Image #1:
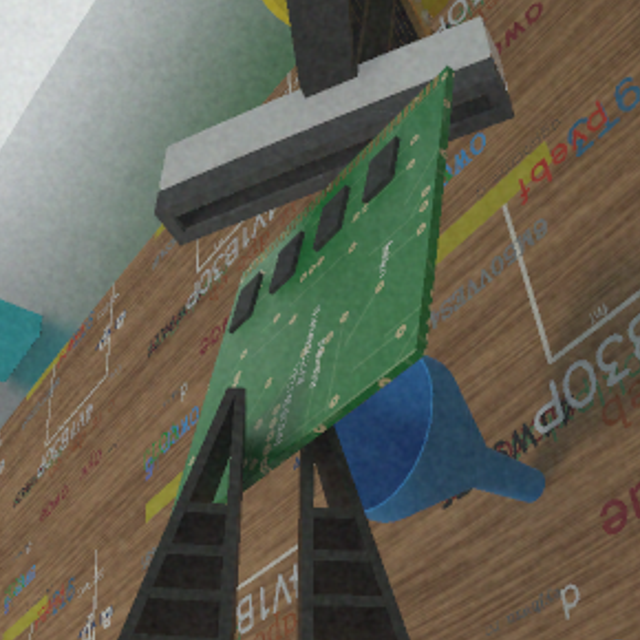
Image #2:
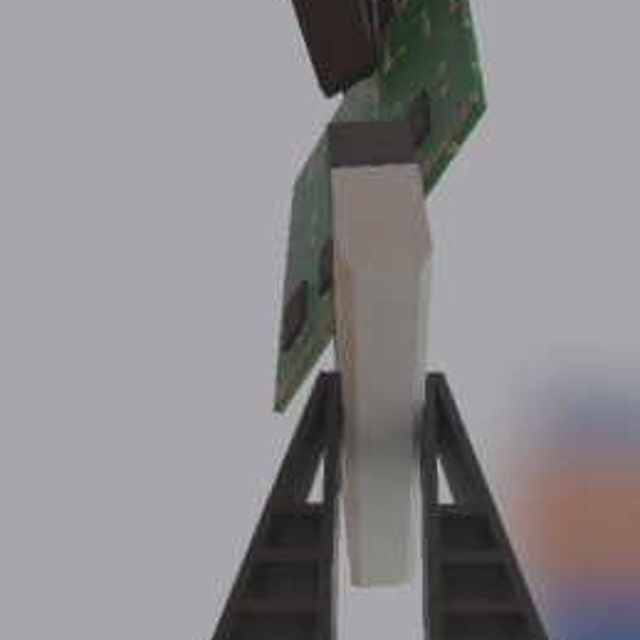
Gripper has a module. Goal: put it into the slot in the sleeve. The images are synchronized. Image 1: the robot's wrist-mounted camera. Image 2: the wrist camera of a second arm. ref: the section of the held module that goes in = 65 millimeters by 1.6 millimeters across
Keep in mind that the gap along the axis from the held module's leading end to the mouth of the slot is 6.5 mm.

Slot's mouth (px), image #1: [327, 165]
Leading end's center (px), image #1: [338, 179]
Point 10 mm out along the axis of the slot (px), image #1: [327, 198]
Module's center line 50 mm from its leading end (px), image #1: [291, 381]
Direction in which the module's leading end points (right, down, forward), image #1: [0.13, -0.70, 0.70]
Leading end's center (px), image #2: [368, 276]
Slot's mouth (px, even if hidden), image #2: [367, 322]
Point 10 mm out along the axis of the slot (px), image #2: [361, 272]
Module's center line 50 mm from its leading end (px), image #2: [368, 103]
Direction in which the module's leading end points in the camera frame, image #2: [0.05, 0.65, -0.75]
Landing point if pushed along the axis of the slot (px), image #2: [372, 309]
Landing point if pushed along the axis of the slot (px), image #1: [338, 158]

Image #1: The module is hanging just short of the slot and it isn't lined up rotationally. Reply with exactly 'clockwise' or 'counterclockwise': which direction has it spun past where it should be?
counterclockwise

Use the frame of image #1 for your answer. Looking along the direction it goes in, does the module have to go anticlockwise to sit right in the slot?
No

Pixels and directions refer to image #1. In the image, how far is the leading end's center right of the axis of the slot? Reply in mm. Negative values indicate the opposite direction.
+2

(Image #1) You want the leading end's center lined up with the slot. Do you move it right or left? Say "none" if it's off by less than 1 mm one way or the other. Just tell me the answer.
Left

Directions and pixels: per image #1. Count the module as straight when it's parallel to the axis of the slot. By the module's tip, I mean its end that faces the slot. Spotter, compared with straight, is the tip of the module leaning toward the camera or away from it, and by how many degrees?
Away from the camera, 1.6°

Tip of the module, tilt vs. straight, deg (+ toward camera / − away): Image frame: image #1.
-1.6°

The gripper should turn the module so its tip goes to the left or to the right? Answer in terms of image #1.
So the tip goes to the left.

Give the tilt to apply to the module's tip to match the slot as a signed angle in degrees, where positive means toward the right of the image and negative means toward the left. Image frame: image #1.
-8.5°

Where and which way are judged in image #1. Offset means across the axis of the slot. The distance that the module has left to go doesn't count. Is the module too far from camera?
No

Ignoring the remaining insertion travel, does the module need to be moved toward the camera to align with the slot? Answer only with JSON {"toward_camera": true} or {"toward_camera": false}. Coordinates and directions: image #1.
{"toward_camera": false}

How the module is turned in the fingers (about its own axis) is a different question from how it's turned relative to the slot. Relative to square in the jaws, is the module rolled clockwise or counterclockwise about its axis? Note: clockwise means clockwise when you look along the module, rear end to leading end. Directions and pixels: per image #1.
Clockwise

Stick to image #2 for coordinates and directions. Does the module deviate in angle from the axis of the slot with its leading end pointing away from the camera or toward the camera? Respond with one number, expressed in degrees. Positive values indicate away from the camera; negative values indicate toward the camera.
-7.4

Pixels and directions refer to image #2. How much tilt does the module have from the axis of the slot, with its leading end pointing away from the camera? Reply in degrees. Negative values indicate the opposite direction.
-7.4
